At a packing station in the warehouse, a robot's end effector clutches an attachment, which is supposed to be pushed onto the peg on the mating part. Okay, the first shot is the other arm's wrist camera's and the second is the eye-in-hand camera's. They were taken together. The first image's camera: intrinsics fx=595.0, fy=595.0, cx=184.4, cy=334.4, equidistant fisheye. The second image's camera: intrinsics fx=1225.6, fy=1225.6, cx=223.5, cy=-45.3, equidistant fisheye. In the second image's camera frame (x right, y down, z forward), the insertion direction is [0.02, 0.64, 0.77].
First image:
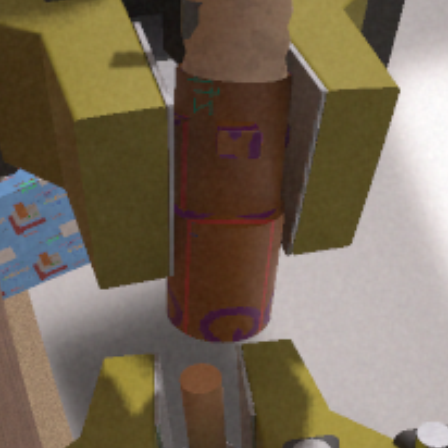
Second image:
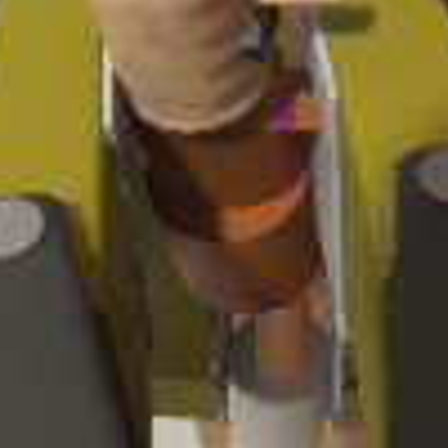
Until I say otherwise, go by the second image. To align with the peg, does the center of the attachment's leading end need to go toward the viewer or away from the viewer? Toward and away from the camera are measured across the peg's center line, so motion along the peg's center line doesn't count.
Away
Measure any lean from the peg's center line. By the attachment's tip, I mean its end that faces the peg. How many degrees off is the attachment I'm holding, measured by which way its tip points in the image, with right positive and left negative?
7°
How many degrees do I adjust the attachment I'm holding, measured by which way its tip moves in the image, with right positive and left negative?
-7°
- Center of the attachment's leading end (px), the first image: (218, 310)
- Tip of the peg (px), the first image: (200, 378)
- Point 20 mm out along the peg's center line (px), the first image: (187, 256)
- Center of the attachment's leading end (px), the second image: (250, 248)
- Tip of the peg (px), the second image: (284, 282)
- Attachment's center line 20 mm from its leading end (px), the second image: (218, 140)
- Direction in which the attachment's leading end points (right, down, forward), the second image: [0.14, 0.62, 0.78]
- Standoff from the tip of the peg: 10 mm
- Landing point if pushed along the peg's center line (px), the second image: (251, 293)
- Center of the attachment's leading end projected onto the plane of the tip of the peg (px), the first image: (222, 368)
